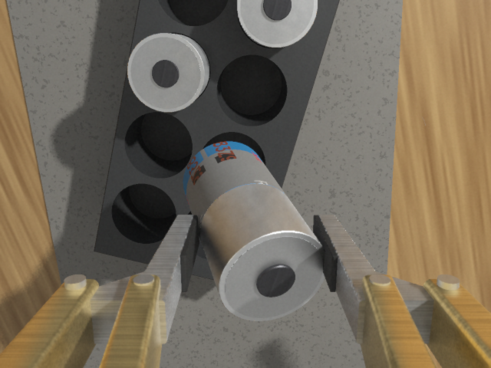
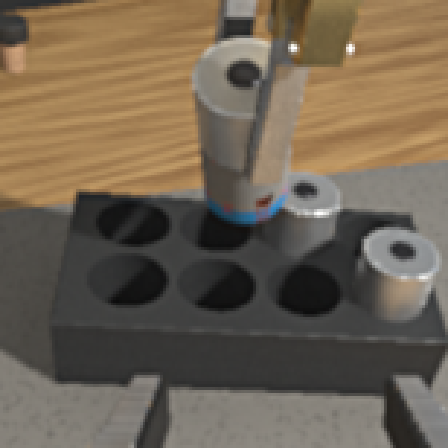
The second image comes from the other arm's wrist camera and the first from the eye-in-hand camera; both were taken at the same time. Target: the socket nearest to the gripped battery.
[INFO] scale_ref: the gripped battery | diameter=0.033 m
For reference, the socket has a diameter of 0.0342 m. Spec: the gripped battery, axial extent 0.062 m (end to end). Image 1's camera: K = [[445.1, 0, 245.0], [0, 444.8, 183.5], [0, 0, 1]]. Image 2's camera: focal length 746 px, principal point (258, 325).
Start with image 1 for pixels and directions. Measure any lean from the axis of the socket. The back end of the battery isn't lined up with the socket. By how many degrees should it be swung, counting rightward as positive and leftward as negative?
-17°
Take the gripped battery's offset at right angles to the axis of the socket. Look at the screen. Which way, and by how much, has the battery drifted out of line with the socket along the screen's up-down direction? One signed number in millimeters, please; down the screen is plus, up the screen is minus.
-7.5 mm
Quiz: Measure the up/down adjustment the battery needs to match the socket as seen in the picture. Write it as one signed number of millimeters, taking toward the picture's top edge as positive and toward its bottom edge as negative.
-7.5 mm
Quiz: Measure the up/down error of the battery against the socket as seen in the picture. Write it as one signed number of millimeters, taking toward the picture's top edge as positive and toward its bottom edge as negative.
+7.5 mm
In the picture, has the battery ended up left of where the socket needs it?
Yes
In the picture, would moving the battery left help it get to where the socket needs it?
No
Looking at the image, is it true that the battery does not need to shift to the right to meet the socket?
No
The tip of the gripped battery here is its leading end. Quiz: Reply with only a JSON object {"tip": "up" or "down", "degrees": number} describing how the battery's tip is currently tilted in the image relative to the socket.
{"tip": "up", "degrees": 12}
